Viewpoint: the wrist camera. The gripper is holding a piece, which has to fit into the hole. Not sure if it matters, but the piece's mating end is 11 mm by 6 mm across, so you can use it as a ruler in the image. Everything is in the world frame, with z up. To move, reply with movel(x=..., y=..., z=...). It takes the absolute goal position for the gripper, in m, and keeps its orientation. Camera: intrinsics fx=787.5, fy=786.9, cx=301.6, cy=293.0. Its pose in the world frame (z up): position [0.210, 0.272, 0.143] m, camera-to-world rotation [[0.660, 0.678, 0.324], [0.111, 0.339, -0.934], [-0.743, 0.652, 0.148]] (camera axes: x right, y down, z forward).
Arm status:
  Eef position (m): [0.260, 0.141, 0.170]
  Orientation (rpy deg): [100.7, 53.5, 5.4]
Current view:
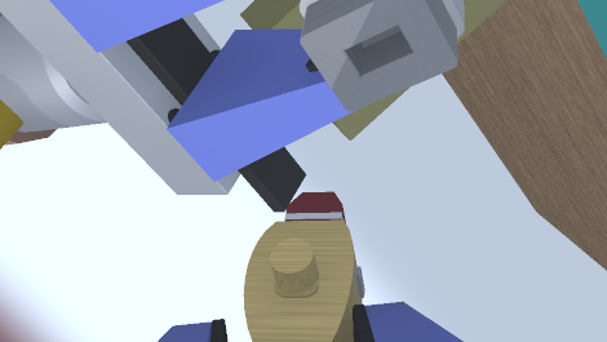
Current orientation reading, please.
[100.7, 53.5, 5.4]
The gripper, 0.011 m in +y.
movel(x=0.260, y=0.152, z=0.170)
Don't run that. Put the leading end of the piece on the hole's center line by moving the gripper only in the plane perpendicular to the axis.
movel(x=0.253, y=0.154, z=0.153)
